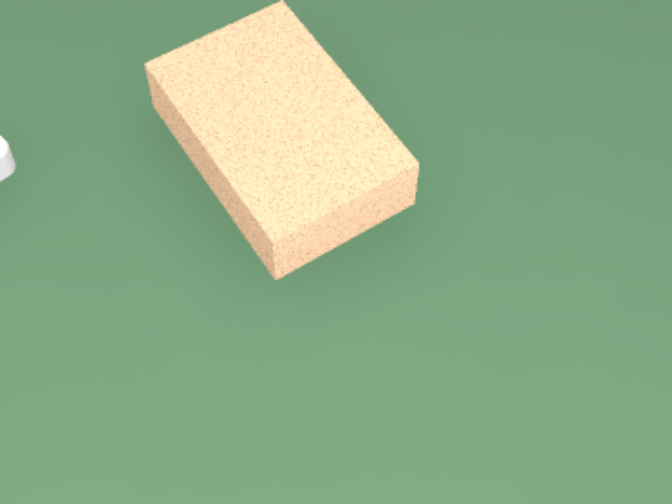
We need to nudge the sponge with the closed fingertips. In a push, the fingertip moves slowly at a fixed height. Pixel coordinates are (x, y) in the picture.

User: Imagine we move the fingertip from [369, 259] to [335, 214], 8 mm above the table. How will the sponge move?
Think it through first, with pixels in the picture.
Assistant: In the picture, it goes mostly up.
The center of mass is at [279, 133]. Projected to the push's height, it's at [279, 143].
The push's line passes through the center of mass.
Pushing up, through the center of mass, slides it with almost no turn.
Answer: It slides along with almost no turn.
